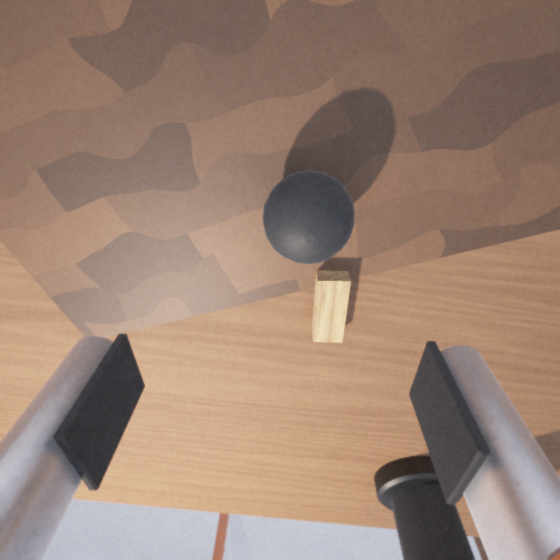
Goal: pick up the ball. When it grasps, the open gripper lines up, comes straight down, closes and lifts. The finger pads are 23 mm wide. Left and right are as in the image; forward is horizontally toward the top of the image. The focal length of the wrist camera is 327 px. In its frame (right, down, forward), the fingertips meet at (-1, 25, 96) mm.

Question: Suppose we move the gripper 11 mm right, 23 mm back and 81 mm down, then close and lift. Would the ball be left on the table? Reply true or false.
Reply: true

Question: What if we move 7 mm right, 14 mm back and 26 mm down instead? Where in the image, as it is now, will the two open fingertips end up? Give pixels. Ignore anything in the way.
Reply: (190, 336) and (404, 341)

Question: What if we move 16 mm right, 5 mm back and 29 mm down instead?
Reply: (211, 313) and (431, 318)

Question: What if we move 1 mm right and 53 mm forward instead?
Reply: (79, 182) and (483, 187)
